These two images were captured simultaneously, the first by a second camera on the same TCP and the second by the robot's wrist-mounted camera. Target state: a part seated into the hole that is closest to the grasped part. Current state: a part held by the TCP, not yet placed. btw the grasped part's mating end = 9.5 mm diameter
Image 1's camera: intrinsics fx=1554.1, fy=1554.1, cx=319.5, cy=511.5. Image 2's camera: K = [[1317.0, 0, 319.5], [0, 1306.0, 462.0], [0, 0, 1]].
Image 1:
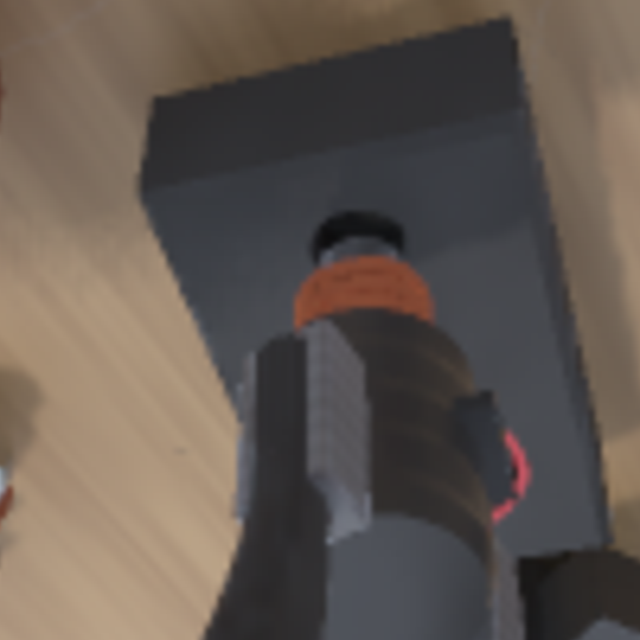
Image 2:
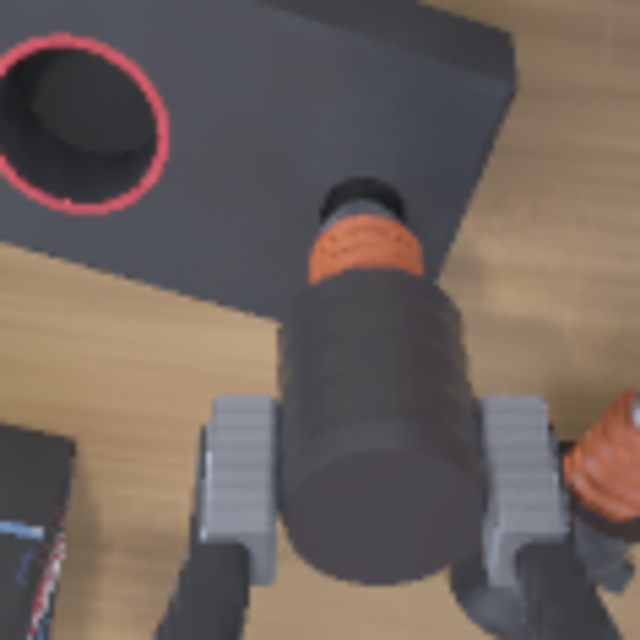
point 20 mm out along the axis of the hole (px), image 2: (355, 305)
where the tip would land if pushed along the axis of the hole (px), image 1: (361, 251)
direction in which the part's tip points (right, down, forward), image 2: [-0.02, -0.69, 0.72]
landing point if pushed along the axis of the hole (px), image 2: (361, 216)
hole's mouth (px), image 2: (363, 216)
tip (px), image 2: (360, 224)
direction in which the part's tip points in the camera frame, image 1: [0.00, -0.66, 0.75]

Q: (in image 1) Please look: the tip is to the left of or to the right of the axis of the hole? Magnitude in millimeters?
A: 0 mm
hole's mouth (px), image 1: (359, 250)

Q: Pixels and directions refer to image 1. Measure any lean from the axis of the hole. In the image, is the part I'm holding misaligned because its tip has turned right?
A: No
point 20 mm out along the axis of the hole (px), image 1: (357, 388)
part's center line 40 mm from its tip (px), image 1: (371, 533)
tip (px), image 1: (361, 264)
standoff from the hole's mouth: 2 mm

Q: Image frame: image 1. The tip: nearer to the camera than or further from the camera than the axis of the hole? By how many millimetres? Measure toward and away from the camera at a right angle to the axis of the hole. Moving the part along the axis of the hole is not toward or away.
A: 0 mm

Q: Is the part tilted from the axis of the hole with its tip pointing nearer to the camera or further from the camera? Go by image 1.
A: further

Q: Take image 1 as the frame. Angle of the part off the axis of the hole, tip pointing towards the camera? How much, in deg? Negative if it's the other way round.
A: -7
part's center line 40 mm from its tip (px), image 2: (380, 461)
